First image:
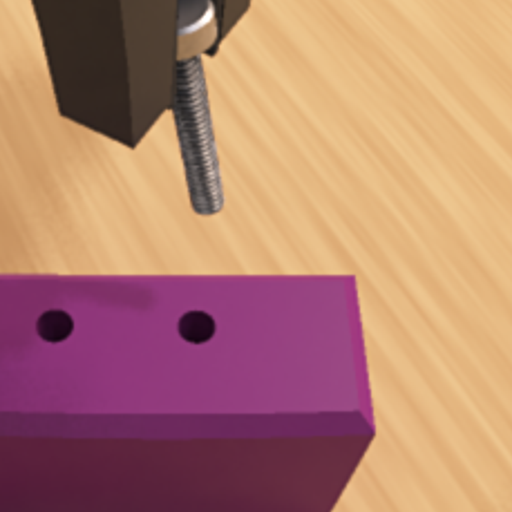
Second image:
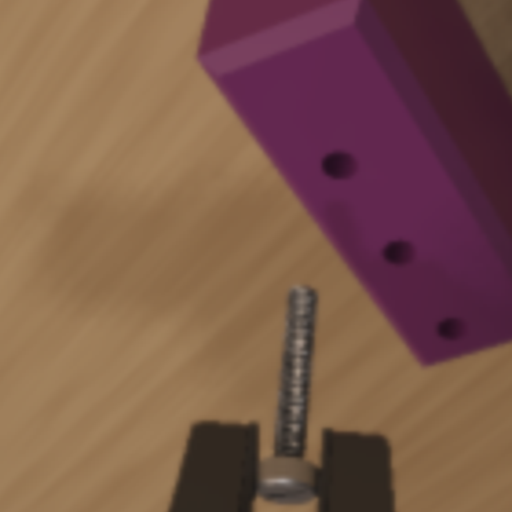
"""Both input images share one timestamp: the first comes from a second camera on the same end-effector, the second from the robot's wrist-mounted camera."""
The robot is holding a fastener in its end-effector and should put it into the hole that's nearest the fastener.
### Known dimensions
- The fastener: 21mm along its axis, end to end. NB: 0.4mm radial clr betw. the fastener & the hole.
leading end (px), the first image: (208, 204)
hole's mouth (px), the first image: (196, 326)
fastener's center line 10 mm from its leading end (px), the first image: (192, 119)
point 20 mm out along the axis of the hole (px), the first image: (205, 209)
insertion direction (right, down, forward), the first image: [-0.04, 0.62, 0.78]
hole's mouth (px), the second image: (339, 165)
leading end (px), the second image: (303, 292)
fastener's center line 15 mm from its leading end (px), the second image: (290, 436)
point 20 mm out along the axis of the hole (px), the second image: (329, 310)
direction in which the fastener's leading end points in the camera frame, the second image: [0.06, -0.76, 0.65]
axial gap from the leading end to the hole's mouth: 17.1 mm
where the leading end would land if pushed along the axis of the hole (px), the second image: (314, 171)
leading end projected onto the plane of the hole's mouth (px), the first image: (200, 303)
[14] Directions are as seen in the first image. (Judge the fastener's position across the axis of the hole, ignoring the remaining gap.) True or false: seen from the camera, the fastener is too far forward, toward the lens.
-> False
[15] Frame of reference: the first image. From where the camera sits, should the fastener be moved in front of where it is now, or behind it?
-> in front
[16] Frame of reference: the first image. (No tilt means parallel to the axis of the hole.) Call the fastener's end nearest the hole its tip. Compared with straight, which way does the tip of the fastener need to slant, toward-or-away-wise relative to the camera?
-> Away from the camera
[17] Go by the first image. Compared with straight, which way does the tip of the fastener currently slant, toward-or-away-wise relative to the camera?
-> Toward the camera
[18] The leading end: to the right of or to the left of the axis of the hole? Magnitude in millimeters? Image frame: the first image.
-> 0.2 mm right
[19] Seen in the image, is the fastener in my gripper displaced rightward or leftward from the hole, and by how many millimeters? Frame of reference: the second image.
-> Leftward, 2.5 mm
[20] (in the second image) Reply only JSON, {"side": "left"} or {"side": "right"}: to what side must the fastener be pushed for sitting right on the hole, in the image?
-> {"side": "right"}
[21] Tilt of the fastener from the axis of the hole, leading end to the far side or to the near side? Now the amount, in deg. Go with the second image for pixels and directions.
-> 11° to the near side
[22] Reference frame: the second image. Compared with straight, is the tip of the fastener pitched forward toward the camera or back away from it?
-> The tip is pitched forward toward the camera.
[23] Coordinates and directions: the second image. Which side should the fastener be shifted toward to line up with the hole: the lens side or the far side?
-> the lens side
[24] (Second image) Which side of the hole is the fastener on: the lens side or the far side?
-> the far side
